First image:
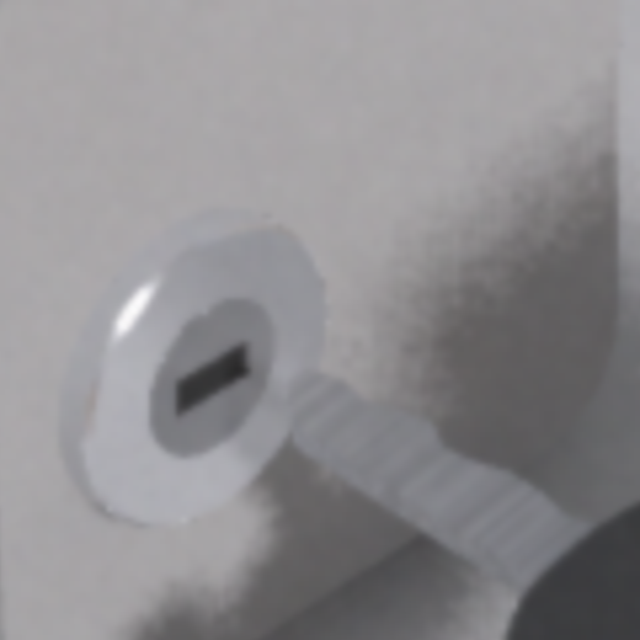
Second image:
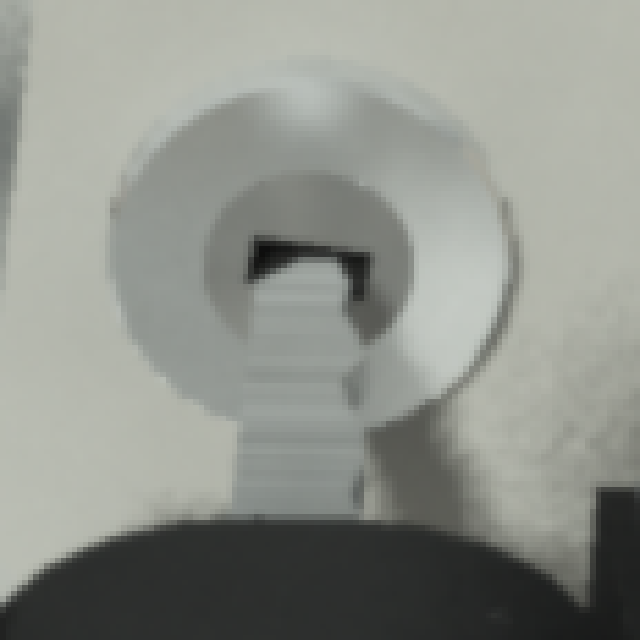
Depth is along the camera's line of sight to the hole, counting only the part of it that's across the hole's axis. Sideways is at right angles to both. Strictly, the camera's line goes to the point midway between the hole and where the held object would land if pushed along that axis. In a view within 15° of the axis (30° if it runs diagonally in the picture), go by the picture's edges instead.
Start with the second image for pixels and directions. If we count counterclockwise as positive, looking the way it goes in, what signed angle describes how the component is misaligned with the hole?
9°
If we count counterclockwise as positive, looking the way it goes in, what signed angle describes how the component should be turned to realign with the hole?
-9°
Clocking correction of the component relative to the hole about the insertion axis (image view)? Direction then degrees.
CW 9 deg
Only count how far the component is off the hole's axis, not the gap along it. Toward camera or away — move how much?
3.9 mm away from the camera.
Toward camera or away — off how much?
3.9 mm toward the camera.
